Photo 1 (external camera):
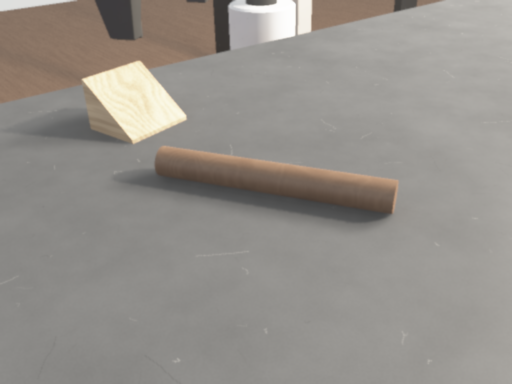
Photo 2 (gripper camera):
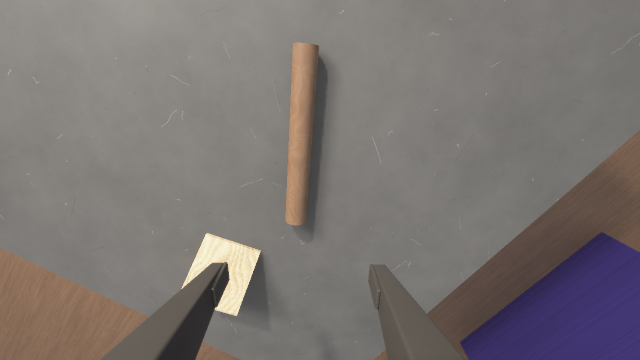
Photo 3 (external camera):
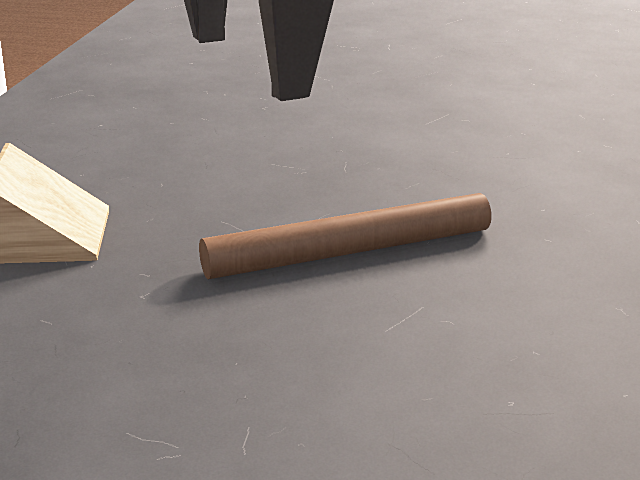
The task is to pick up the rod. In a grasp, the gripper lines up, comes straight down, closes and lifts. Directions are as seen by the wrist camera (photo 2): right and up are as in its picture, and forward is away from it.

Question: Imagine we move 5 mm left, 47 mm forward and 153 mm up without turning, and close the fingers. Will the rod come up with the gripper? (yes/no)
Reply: yes
